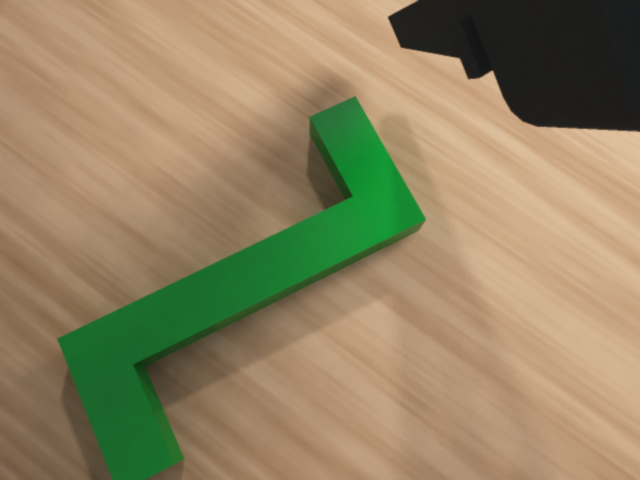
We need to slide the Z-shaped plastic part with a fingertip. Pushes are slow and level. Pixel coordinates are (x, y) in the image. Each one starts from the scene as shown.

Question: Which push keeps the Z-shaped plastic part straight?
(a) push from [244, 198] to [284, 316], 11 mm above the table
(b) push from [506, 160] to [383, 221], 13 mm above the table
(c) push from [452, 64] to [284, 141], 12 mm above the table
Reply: (b)

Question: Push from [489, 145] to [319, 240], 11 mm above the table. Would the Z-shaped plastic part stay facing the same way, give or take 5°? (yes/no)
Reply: yes

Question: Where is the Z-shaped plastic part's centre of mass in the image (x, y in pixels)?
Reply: [249, 281]

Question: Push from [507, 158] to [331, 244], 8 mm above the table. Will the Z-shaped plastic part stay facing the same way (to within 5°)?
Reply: Yes

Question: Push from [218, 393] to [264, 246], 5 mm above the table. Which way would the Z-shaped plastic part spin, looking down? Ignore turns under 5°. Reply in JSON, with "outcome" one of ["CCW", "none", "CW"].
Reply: {"outcome": "none"}

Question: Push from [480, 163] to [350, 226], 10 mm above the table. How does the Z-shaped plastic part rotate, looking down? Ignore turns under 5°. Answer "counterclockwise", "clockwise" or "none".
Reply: none
